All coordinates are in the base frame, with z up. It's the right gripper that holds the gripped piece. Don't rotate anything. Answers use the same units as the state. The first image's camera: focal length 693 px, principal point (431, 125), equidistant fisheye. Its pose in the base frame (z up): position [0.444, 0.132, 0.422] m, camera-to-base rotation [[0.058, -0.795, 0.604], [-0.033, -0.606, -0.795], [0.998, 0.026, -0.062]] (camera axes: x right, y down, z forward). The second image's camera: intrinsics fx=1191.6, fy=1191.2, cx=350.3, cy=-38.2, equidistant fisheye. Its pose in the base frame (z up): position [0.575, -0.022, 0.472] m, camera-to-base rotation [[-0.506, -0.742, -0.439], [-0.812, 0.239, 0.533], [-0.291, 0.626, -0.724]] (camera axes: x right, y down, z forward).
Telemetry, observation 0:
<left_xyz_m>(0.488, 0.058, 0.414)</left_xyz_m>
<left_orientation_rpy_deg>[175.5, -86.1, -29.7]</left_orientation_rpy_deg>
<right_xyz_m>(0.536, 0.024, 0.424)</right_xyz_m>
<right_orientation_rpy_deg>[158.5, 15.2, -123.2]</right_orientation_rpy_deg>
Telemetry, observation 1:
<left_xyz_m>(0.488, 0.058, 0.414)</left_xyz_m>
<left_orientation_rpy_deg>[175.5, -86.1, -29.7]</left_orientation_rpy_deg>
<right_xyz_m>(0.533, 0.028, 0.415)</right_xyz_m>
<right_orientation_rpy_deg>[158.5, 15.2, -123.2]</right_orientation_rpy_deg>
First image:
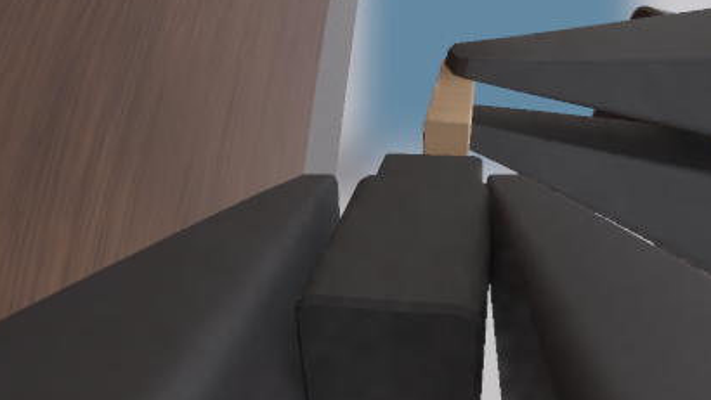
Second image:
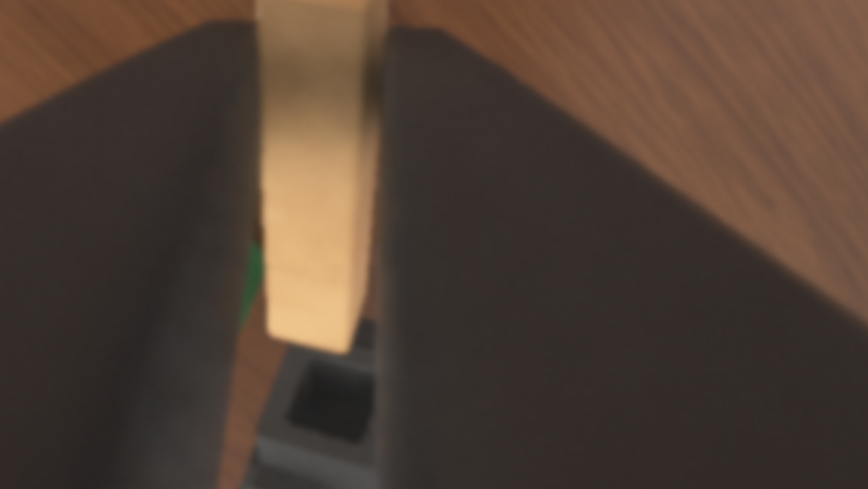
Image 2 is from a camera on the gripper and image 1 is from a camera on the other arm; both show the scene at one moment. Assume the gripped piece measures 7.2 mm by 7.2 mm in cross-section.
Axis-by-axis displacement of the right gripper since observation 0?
(-0.003, 0.004, -0.009)
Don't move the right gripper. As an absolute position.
(0.533, 0.028, 0.415)
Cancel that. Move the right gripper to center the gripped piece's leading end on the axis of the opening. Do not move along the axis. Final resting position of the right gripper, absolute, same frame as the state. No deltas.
(0.532, 0.026, 0.415)
